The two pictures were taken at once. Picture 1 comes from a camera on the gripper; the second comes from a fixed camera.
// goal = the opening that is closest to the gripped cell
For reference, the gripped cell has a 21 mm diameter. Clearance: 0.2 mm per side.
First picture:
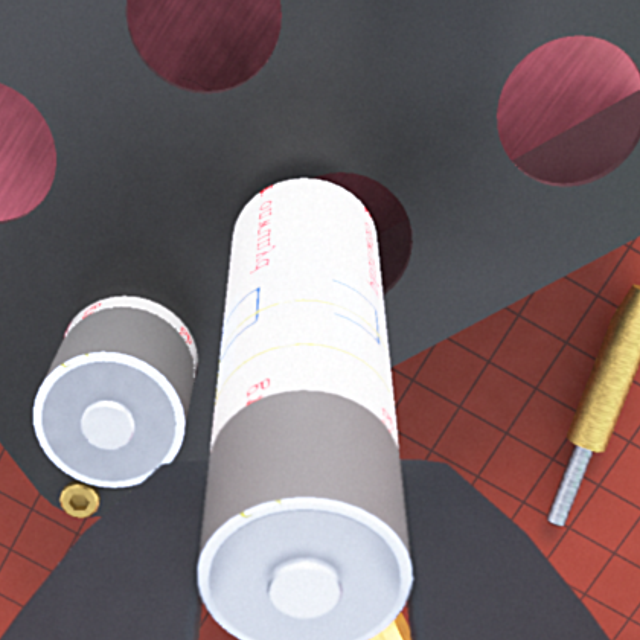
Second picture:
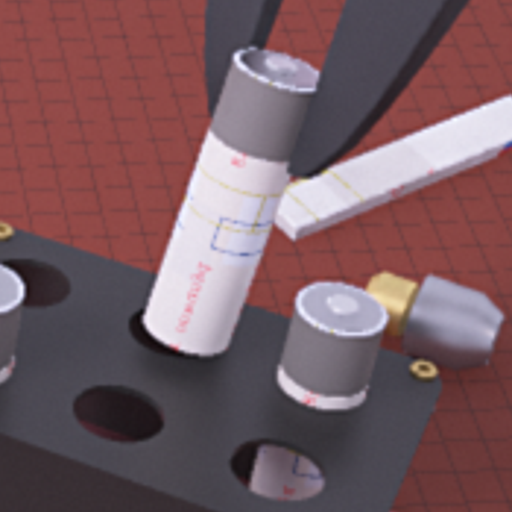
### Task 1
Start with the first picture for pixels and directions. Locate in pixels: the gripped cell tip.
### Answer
(304, 243)
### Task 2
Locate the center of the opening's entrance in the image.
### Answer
(340, 242)
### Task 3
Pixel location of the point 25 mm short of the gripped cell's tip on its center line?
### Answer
(304, 335)
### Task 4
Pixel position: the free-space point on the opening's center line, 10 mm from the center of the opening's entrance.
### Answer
(342, 264)
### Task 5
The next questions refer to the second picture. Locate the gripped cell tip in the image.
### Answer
(185, 331)
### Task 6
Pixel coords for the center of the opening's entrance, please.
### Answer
(171, 330)
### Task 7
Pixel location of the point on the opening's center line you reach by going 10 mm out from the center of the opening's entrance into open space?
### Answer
(178, 297)
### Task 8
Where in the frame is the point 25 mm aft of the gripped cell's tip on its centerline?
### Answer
(218, 242)
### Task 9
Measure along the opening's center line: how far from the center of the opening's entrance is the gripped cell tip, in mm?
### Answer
4 mm
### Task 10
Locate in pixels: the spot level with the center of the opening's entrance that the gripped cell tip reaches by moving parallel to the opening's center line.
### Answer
(183, 343)
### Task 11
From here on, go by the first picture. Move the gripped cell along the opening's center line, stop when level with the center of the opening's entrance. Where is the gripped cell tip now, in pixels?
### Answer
(304, 236)
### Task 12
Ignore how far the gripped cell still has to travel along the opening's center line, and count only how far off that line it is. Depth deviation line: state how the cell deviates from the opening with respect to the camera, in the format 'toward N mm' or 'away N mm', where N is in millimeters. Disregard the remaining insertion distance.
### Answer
toward 1 mm
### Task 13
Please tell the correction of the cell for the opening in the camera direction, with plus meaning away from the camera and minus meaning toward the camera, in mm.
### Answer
+1 mm
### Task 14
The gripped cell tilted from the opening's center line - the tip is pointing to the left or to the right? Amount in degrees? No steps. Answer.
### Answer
Right, 1 deg
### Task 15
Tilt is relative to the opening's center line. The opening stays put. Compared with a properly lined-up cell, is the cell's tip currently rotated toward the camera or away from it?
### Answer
The tip is rotated 10° toward the camera.
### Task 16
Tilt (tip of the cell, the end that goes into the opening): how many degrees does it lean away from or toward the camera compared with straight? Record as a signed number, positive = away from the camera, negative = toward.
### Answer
-10°
